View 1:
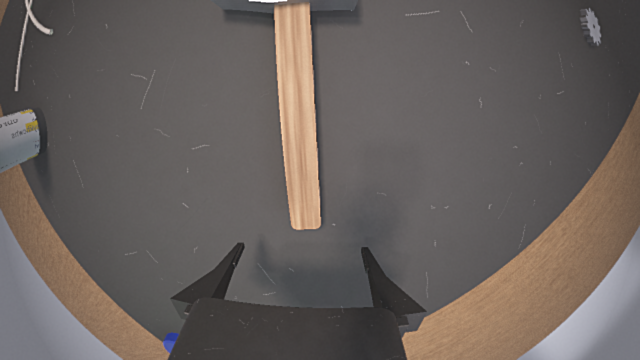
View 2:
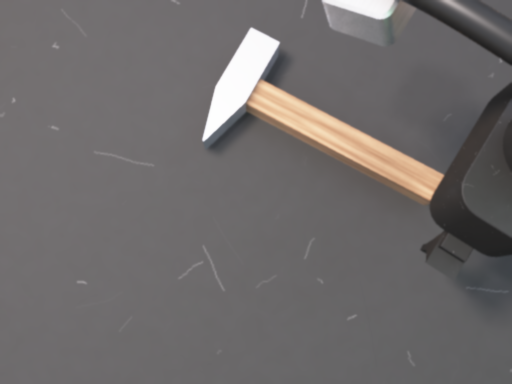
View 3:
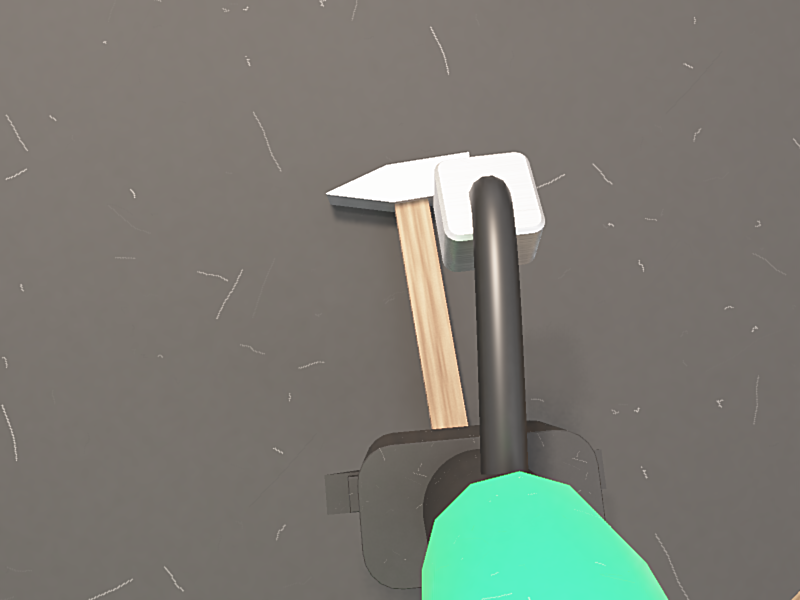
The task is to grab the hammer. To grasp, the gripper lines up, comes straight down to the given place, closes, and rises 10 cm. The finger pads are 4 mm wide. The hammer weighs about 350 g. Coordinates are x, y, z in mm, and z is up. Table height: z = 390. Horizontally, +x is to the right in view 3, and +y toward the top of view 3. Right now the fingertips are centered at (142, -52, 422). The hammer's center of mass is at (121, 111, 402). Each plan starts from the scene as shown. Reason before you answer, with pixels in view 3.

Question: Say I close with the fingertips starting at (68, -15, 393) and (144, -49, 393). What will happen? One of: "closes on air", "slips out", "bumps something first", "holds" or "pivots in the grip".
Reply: Open fingertips: (331, 395) and (452, 450)
Their height above the table: 3 mm
Way in: clear.
The fingers overlap it by 15 mm from their tips.
They meet a corner or a slope.
That's too steep for friction to hold.
Answer: slips out

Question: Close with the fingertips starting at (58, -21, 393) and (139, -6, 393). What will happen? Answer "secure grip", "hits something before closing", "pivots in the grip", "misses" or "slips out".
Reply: Open fingertips: (315, 405) and (444, 380)
Their height above the table: 3 mm
Way in: a finger hits the hammer at (448, 383).
Answer: hits something before closing

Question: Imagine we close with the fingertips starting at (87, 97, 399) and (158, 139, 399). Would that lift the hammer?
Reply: Open fingertips: (362, 221) and (471, 157)
Their height above the table: 9 mm
Way in: clear.
The fingers overlap it by 15 mm from their tips.
Width at the pads: 63 mm
Once gripped, the pads press on it about 15° from head-on.
Weight: about 350 g
Center of mass: (414, 198), 11 mm horizontally from the middle of where it's gripped
The pads can hold that.
Answer: Yes
